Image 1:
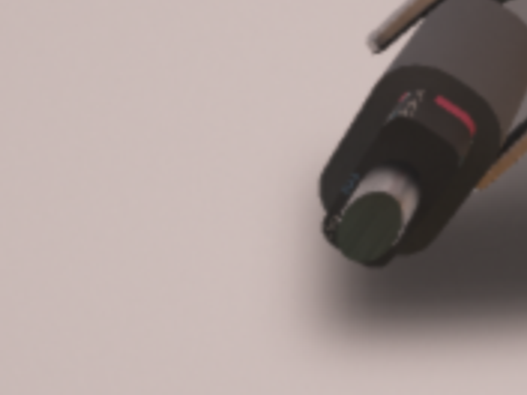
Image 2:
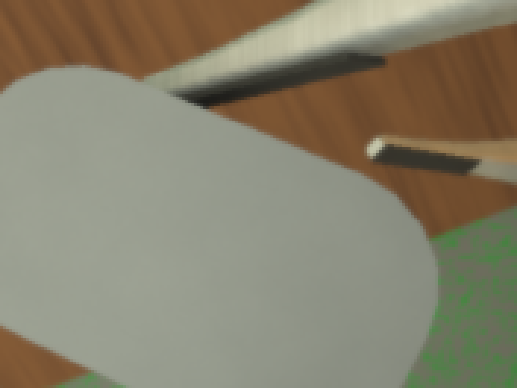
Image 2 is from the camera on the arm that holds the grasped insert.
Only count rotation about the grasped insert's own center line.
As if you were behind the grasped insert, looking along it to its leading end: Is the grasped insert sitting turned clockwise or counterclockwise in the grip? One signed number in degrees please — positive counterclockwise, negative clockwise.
-25
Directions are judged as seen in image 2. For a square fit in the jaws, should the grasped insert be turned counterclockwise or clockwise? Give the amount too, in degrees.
Counterclockwise, 25°
